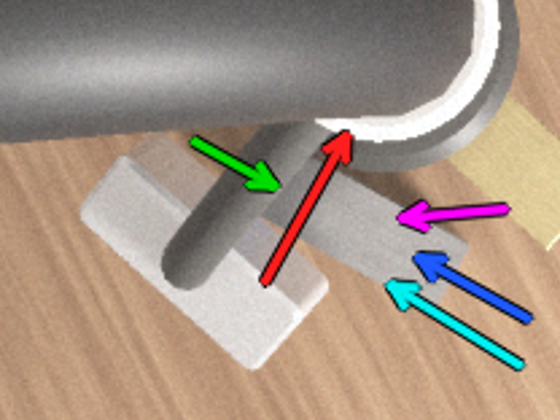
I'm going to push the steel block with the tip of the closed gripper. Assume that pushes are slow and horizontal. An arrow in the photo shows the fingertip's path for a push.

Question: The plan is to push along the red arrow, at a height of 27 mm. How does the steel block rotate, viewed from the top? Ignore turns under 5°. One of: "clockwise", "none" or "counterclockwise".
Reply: clockwise
